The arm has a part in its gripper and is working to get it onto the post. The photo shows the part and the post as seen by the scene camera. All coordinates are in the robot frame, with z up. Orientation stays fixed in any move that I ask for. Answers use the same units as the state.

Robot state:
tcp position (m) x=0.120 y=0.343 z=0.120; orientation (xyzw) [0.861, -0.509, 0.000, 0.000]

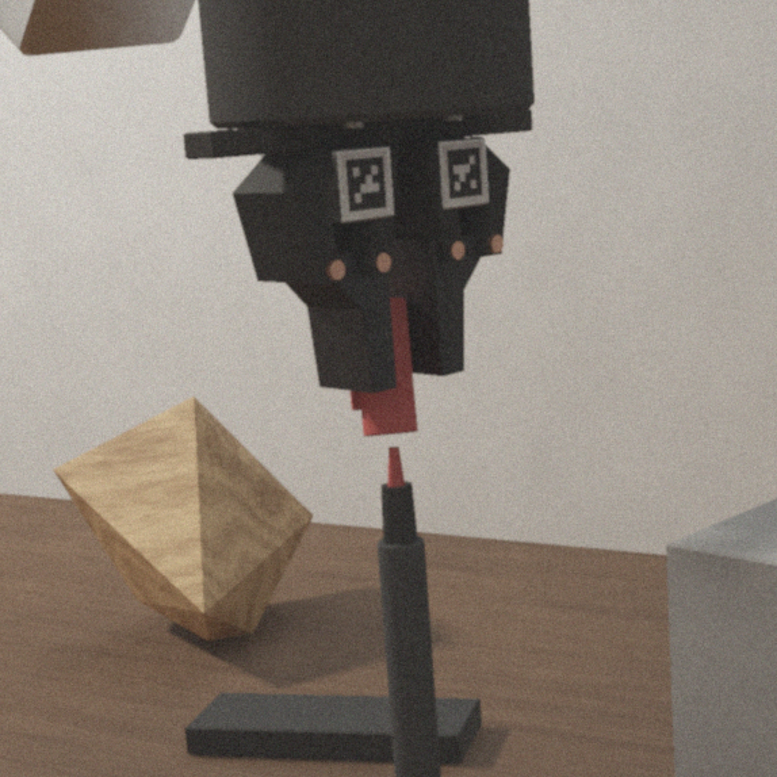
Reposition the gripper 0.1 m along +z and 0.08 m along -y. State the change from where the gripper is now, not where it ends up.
x=0.000 y=-0.080 z=0.100
